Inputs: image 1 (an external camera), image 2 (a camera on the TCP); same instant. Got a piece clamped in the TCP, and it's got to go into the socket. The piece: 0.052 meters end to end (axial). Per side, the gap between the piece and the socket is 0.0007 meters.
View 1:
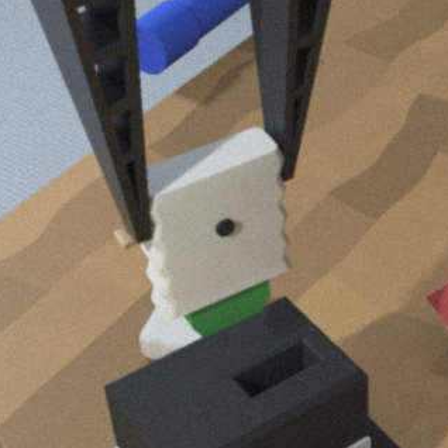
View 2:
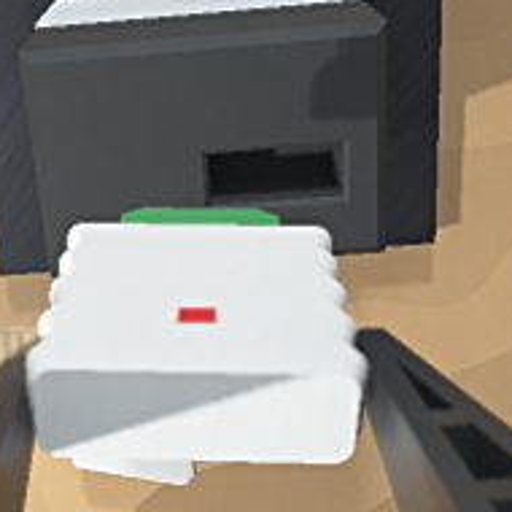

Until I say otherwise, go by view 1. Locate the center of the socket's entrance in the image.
(277, 366)
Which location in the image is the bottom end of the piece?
(226, 317)
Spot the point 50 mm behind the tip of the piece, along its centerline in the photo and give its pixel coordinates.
(207, 168)
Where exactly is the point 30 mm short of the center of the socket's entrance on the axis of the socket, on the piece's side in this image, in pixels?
(272, 288)
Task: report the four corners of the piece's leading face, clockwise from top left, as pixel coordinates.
(192, 322), (249, 298), (260, 312), (203, 337)
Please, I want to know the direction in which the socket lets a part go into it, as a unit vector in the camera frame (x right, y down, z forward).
[0.02, 0.76, 0.65]
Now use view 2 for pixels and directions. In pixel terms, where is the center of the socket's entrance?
(276, 176)
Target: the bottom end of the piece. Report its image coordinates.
(199, 227)
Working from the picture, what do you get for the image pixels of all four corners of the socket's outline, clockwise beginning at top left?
(206, 155), (343, 144), (344, 197), (210, 207)
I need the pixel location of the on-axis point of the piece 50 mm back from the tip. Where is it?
(195, 404)
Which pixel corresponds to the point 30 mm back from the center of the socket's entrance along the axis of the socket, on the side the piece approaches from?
(294, 236)
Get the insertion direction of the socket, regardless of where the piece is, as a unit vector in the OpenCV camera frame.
[0.02, -0.41, 0.91]
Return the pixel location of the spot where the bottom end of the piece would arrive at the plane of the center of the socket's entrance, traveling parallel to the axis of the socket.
(196, 175)
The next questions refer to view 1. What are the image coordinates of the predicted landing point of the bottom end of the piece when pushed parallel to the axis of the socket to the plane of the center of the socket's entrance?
(234, 386)
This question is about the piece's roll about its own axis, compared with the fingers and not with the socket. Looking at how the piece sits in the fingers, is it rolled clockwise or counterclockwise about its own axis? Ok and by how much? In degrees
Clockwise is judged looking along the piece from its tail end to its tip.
clockwise, 5°
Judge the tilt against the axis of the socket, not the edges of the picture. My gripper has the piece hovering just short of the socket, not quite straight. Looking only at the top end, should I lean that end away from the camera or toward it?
Away from the camera.
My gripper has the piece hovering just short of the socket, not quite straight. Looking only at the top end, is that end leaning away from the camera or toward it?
Toward the camera.
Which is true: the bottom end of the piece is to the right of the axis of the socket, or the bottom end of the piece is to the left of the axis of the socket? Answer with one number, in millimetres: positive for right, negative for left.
-12.6
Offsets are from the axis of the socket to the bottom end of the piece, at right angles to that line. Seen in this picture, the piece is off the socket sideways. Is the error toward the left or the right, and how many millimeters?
Toward the left, 12.6 mm
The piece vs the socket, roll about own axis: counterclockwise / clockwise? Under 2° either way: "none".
clockwise
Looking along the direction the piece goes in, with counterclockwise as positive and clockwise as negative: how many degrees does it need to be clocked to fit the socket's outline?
5°
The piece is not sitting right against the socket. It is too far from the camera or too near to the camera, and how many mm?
Too near to the camera, by 5.8 mm.
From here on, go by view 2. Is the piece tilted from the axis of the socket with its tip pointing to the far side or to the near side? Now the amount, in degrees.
near side, 1°
